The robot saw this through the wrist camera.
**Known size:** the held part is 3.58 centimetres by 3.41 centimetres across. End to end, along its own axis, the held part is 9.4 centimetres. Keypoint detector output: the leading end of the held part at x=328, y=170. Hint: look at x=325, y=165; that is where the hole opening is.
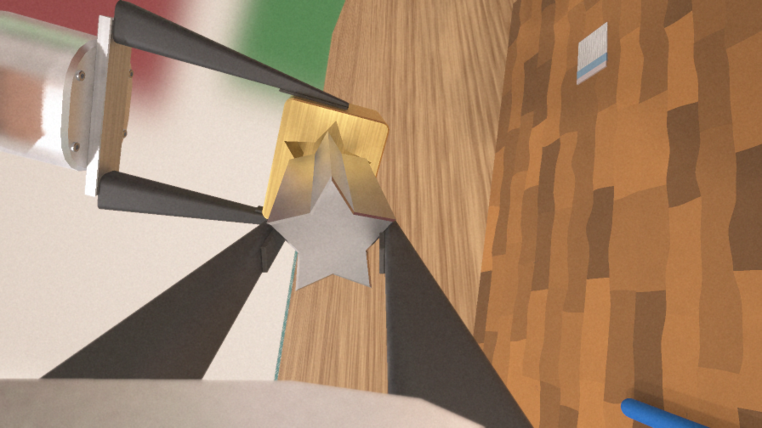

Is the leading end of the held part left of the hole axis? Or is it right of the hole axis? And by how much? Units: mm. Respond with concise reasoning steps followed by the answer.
Tip at x=328, y=170, hole at x=325, y=165
Gap along the axis ≈ 17.6 mm
Pushed straight in, it lands at x=328, y=162
Its miss has a component of 3.7 px right
Scale that way ≈ 1.98 px/mm
Offset = 3.7 / 1.98 = 1.9 mm
Answer: right, 1.9 mm

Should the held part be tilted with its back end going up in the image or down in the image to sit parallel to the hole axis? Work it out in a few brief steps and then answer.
Tip at x=328, y=170
50 mm back along its center line: x=330, y=199
If it were straight, that would be at x=327, y=203
The difference has a component of 4.2 px up in the image
At about 2.57 px/mm, that's 4.2 / 2.57 = 1.6 mm
Its back end leans asin(1.6 / 50) = 2° that way, so its tip points down in the image
Answer: down

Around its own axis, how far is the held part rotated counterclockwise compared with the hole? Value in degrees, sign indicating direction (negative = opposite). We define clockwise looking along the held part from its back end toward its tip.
+15

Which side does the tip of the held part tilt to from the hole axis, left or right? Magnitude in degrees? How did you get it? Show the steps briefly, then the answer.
Tip at x=328, y=170
50 mm back along its center line: x=330, y=199
If it were straight, that would be at x=327, y=203
The difference has a component of 2.9 px right
At about 2.72 px/mm, that's 2.9 / 2.72 = 1.1 mm
Its back end leans asin(1.1 / 50) = 1° that way, so its tip points left
Answer: left, 1 deg

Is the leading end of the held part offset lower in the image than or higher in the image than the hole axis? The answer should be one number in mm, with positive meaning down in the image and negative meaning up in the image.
-1.7
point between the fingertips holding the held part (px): x=335, y=219
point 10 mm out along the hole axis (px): x=325, y=170
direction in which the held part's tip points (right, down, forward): [-0.12, -0.30, 0.95]
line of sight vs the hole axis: 13 deg
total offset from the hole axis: 2.5 mm
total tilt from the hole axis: 2 deg
